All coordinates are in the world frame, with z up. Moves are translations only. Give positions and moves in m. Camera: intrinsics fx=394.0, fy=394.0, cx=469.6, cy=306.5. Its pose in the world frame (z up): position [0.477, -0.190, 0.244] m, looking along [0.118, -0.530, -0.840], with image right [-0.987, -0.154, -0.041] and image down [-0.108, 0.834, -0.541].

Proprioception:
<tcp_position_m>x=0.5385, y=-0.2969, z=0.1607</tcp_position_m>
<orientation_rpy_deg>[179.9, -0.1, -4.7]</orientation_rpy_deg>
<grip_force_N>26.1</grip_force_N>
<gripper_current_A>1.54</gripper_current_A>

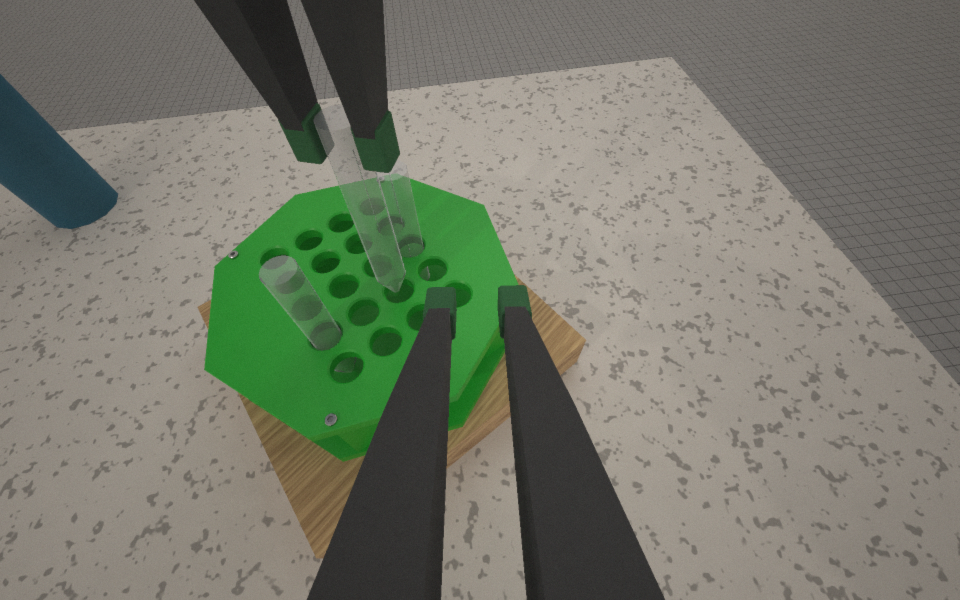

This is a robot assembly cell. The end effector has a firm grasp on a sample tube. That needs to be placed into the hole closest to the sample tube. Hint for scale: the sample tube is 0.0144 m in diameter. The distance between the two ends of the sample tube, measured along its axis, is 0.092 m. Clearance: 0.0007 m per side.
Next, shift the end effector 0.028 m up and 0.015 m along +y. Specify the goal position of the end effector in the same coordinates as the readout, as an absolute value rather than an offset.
x=0.5385, y=-0.2819, z=0.1887
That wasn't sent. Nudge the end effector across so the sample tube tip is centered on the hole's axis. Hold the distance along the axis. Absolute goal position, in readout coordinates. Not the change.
x=0.5386, y=-0.2997, z=0.1607
